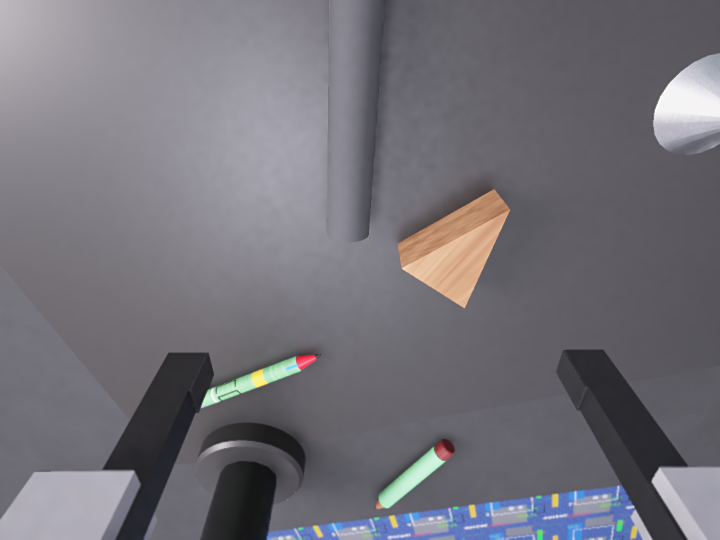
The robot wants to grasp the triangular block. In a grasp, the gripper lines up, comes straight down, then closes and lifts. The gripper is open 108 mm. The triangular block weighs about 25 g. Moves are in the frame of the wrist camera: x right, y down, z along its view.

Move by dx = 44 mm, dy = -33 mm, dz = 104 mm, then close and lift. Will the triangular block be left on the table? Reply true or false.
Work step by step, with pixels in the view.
Open fingertips: (356, 263) and (550, 261)
Their height above the table: 27 mm
Way in: clear.
The fingers overlap it by 3 mm from their tips.
Width at the pads: 46 mm
Once gripped, the pads press on it about 5° from head-on.
Weight: about 25 g
Center of mass: (452, 251), 8 mm horizontally from the middle of where it's gripped
The pads can hold that.
Answer: false

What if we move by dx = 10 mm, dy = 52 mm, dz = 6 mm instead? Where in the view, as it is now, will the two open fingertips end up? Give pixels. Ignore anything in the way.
(247, 517) and (579, 515)

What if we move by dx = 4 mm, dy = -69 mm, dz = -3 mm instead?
(221, 138) and (578, 135)

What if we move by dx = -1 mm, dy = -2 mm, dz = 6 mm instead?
(216, 352) and (548, 349)

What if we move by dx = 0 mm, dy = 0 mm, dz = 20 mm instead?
(230, 351) and (532, 349)
